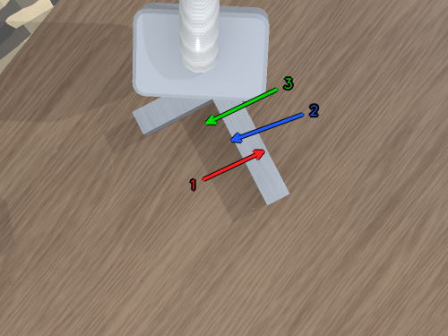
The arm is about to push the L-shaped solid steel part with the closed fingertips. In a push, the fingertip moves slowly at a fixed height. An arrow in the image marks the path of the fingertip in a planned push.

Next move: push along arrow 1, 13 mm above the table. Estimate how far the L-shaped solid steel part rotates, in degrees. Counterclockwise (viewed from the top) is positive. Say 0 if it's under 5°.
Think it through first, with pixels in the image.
The push goes from (204, 179) to (262, 151).
In the image, it goes mostly right.
The center of mass is at (220, 125).
The push's line passes below the center of mass.
Pushing right, below the center of mass, turns it counterclockwise.
Answer: 26
